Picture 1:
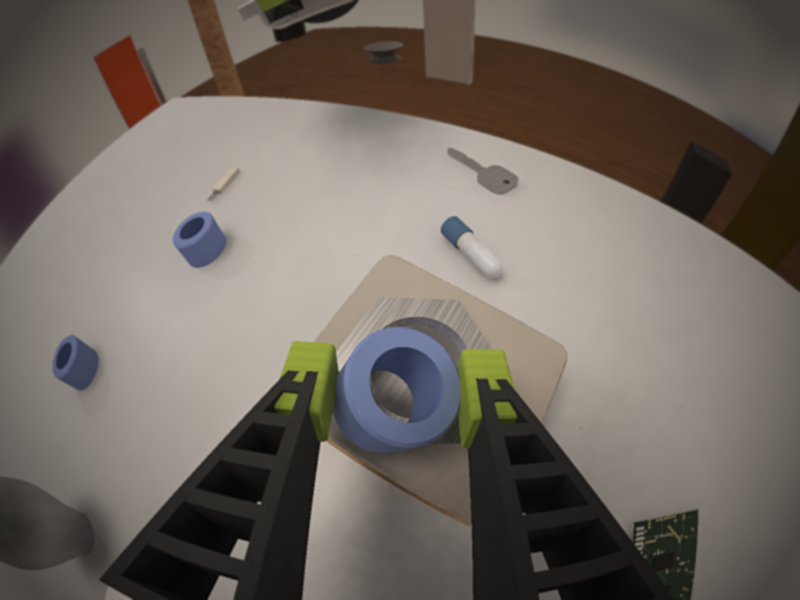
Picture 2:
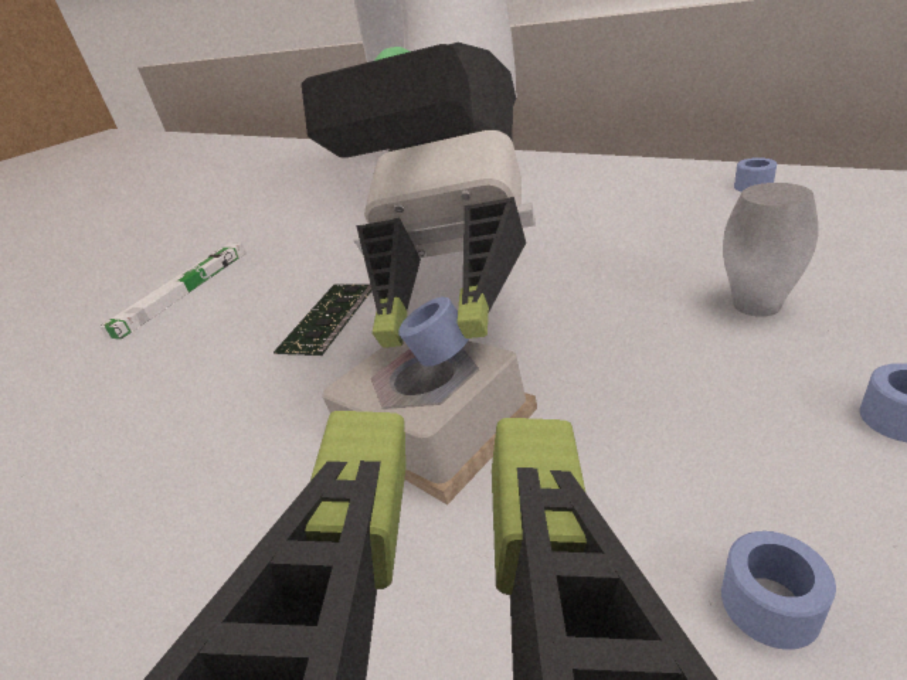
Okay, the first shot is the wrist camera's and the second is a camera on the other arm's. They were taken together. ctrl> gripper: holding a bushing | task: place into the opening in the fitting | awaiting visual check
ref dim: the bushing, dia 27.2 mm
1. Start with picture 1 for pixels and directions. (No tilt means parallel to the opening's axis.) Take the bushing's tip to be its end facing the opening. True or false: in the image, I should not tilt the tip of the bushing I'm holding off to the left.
True

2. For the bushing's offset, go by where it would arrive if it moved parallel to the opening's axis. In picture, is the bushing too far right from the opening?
No

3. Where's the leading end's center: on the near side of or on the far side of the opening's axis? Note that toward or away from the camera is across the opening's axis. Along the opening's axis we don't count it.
near side

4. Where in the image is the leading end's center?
[382, 401]

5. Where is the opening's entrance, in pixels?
[418, 365]

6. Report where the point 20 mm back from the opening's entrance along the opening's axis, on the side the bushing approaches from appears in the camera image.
[424, 338]

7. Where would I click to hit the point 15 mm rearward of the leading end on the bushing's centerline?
[402, 387]

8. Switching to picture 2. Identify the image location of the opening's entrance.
[422, 373]

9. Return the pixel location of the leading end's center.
[445, 346]

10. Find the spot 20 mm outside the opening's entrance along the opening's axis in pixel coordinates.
[410, 335]

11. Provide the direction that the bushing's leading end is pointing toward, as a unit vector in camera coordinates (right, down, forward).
[0.53, 0.75, 0.39]

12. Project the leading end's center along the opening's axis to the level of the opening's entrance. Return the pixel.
[448, 355]

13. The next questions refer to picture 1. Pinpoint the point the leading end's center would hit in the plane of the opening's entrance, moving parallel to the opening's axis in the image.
[383, 405]
